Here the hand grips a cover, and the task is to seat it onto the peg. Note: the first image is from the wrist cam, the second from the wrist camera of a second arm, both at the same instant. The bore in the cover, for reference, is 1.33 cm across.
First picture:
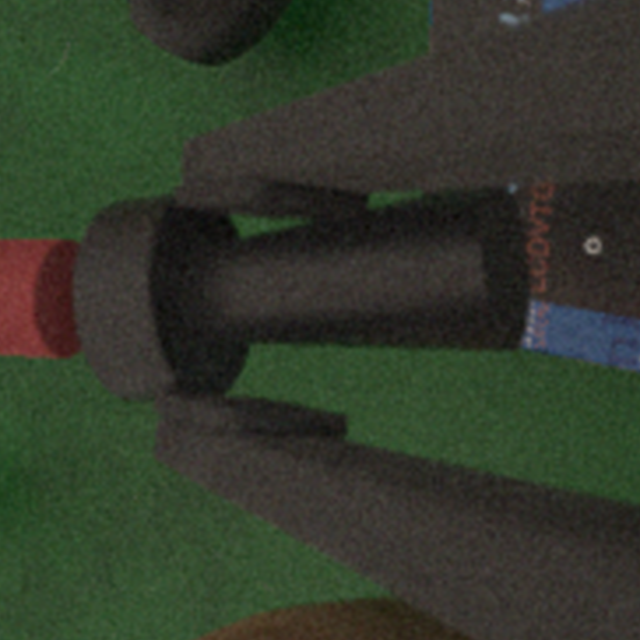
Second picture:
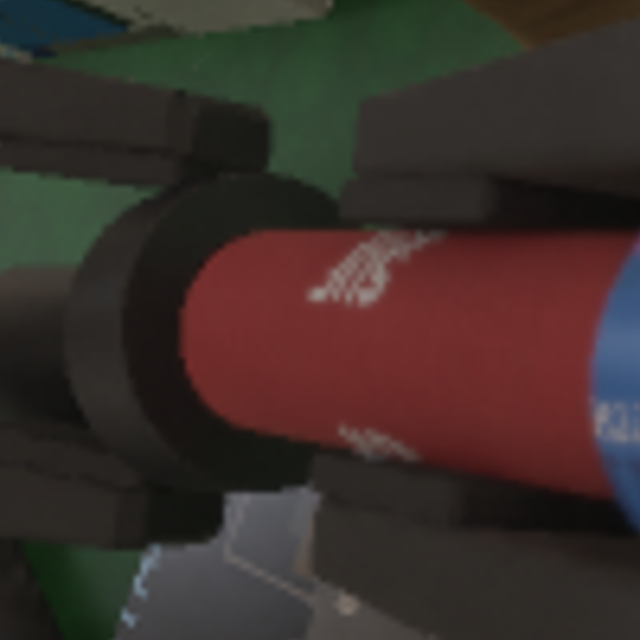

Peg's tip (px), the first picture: (67, 298)
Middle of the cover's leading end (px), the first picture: (130, 301)
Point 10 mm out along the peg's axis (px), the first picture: (147, 301)
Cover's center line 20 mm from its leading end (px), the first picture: (298, 285)
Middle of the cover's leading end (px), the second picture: (265, 331)
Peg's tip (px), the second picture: (273, 331)
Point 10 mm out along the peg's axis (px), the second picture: (212, 325)
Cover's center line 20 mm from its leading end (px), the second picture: (142, 346)
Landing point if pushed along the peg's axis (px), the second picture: (307, 335)
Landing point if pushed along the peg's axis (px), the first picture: (80, 299)
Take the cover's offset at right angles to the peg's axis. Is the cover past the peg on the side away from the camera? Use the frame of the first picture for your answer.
Yes
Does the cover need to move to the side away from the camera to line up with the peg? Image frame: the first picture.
No
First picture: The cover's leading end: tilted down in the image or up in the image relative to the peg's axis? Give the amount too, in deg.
6 degrees down
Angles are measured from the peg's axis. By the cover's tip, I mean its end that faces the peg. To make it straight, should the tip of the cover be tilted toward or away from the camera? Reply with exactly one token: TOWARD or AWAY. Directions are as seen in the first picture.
TOWARD
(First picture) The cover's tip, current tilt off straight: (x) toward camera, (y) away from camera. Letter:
y
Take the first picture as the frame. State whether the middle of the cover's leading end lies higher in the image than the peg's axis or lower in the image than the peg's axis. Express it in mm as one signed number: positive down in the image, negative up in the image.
0.0
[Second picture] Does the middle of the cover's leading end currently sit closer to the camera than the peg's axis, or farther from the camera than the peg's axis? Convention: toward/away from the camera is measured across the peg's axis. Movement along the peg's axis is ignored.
Farther
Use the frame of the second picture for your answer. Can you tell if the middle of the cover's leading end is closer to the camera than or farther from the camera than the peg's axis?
Farther
